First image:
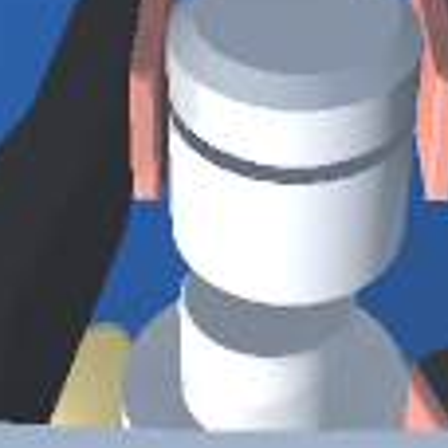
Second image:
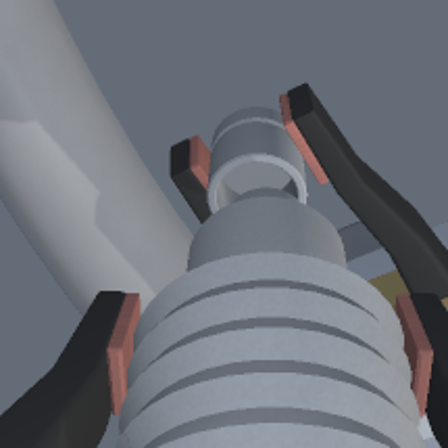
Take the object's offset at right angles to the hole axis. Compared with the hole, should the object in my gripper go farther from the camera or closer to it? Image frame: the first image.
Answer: It should go farther from the camera.
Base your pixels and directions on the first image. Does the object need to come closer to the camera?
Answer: No.
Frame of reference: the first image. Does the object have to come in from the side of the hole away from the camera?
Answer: No
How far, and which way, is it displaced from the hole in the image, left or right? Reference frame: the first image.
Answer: 1.6 mm left
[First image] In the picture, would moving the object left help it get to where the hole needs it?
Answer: No
